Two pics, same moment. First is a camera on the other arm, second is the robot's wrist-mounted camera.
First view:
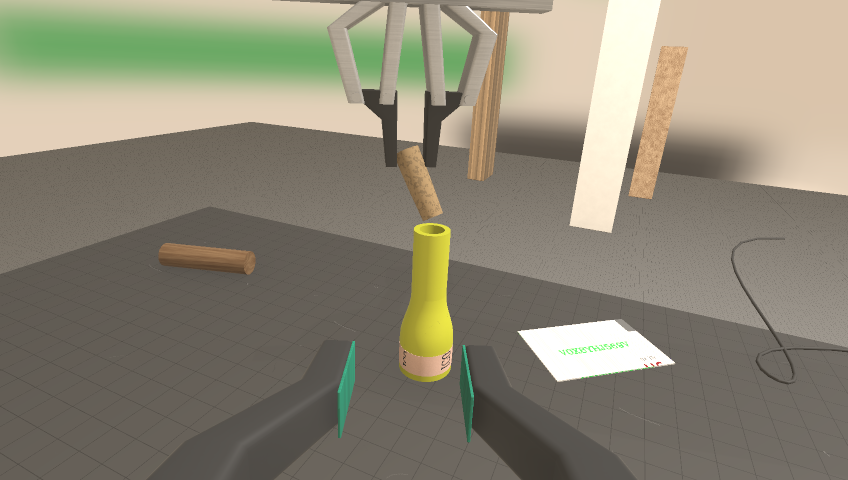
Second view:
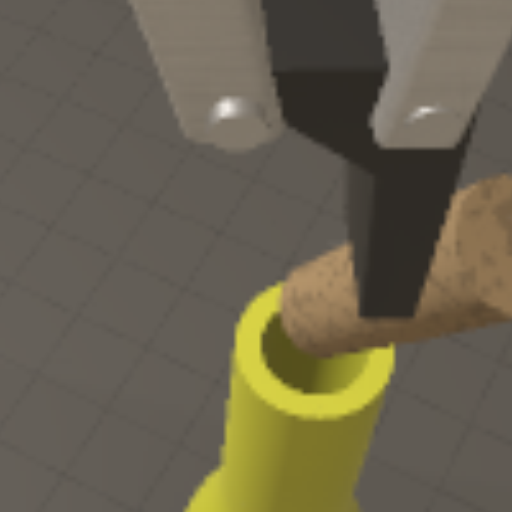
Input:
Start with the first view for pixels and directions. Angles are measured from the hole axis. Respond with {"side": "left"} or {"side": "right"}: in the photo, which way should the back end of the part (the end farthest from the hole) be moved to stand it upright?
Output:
{"side": "right"}
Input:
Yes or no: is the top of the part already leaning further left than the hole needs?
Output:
yes
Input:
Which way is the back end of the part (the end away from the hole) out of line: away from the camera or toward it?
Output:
Away from the camera
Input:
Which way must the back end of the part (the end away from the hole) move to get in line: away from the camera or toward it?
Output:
Toward it
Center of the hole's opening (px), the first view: [432, 229]
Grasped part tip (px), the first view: [433, 217]
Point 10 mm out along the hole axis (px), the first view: [433, 212]
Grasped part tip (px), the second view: [321, 310]
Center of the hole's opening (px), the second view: [315, 346]
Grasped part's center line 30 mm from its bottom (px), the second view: [465, 261]
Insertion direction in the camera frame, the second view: [0.10, 0.50, 0.86]
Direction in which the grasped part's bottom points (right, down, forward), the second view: [-0.28, 0.13, 0.95]
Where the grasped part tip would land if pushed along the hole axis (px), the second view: [315, 341]
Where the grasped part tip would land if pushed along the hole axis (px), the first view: [432, 229]
